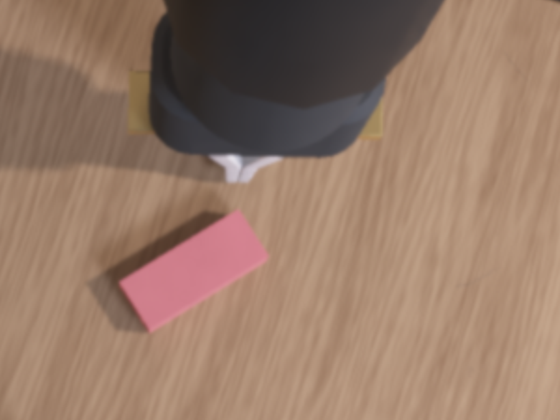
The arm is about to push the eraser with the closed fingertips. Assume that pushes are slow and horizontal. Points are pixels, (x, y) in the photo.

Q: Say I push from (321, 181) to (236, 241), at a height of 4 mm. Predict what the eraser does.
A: It slides along with almost no turn.
